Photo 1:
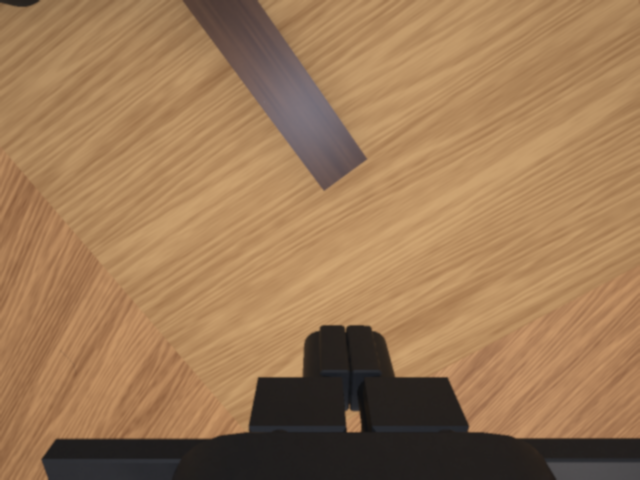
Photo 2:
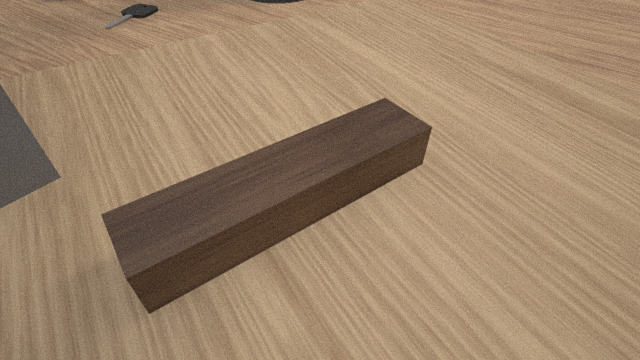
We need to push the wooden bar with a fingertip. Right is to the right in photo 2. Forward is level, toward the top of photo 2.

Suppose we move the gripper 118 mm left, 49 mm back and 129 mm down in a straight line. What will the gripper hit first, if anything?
Nothing
